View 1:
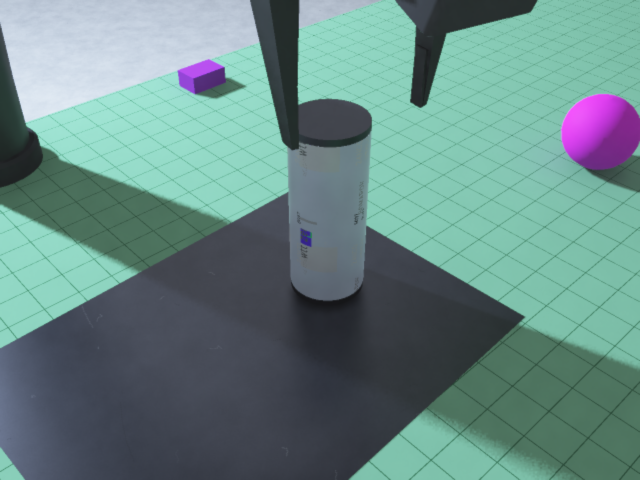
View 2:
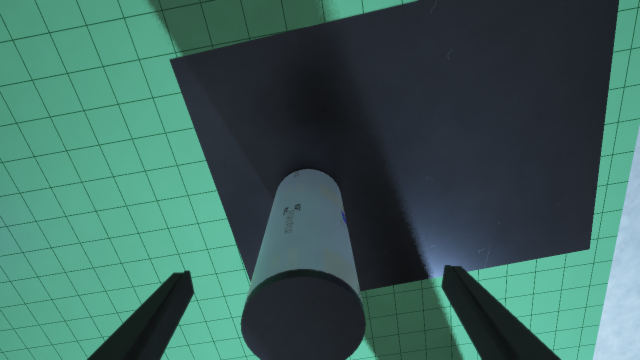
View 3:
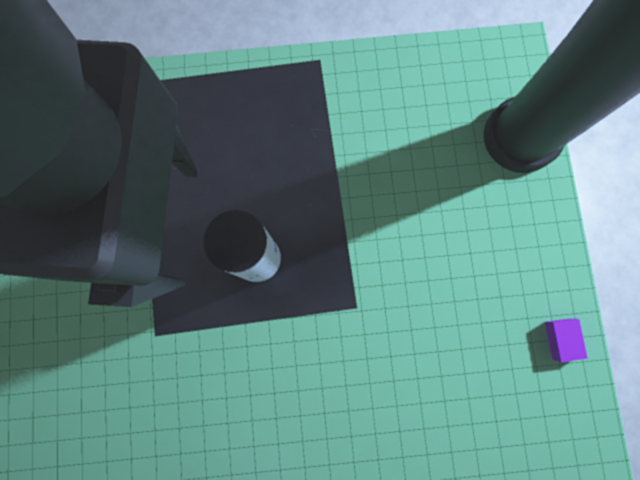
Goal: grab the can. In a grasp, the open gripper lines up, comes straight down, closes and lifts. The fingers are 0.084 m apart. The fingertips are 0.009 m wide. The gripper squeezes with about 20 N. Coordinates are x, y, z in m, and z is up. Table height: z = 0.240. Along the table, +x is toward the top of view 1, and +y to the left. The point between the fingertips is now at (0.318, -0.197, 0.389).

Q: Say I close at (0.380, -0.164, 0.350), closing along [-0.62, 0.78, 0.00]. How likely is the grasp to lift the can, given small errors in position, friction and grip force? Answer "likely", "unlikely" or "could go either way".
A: unlikely
